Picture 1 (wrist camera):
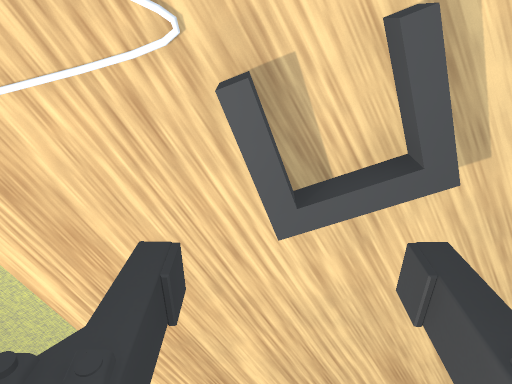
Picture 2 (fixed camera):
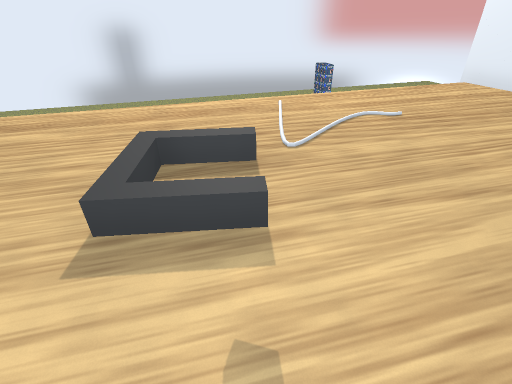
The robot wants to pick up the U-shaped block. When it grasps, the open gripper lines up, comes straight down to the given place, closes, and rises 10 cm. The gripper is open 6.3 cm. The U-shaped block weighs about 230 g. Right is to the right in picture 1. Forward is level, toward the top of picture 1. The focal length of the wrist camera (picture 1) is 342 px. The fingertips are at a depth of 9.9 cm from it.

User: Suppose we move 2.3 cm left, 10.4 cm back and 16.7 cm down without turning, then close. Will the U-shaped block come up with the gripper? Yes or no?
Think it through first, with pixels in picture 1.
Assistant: Open fingertips: (206, 234) and (279, 234)
Their height above the table: 1.7 cm
Way in: a finger hits the U-shaped block at (282, 235).
Answer: No

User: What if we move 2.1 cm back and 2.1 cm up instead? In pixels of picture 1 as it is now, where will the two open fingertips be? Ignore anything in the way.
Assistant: (175, 379) and (414, 380)
